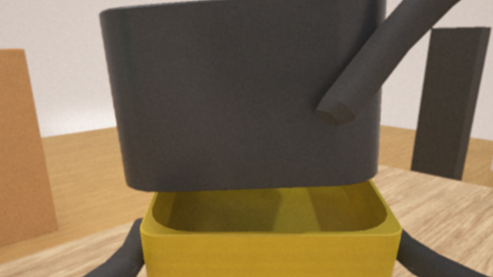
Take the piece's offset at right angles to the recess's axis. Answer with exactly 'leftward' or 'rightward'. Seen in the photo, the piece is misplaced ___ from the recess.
leftward
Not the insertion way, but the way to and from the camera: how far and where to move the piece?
3.6 mm farther from the camera
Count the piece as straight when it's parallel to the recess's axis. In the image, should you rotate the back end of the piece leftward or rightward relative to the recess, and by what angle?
Rightward, 4°
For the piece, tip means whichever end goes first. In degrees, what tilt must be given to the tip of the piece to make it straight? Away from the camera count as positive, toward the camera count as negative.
+9°
